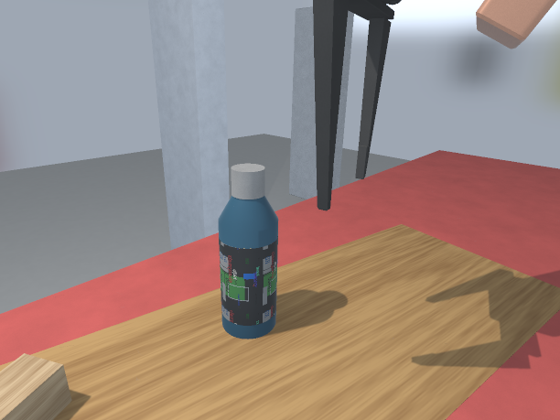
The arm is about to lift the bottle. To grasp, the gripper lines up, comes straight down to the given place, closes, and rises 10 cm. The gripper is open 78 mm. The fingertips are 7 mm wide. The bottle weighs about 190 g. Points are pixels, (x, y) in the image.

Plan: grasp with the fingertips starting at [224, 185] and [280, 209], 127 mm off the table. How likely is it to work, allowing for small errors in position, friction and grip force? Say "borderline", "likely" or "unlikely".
likely
